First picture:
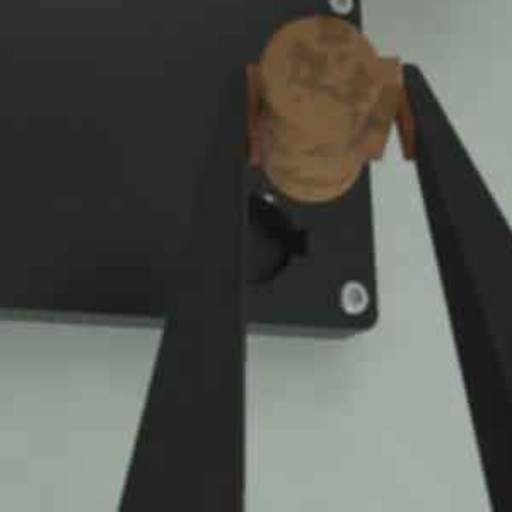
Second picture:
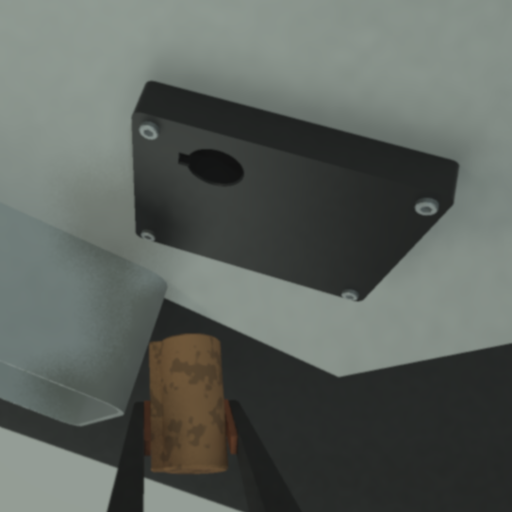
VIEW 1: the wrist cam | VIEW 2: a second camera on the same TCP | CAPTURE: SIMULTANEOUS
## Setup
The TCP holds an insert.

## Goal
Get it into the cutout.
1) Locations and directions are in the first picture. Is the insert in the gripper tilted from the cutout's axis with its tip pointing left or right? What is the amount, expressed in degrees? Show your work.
Tip at [312, 150]
30 mm back along its center line: [319, 75]
If it were straight, that would be at [397, 77]
The difference has a component of 73.6 px left
At about 7.46 px/mm, that's 73.6 / 7.46 = 9.9 mm
Its rear end leans asin(9.9 / 30) = 19° that way, so its tip points right
So: right, 19°
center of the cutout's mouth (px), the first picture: [253, 236]
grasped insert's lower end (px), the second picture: [189, 342]
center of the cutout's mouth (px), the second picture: [215, 168]
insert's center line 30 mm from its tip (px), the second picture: [195, 466]
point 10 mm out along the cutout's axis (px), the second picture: [205, 196]
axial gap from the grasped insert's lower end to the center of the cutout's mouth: 52.4 mm
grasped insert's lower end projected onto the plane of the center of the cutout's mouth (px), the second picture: [242, 175]
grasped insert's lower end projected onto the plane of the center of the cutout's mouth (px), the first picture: [212, 235]
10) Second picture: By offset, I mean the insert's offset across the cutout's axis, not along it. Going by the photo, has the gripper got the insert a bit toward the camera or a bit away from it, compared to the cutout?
A bit toward the camera, 0.8 mm.
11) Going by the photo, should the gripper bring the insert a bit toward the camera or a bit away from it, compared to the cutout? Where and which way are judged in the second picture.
A bit away from the camera, 0.8 mm.
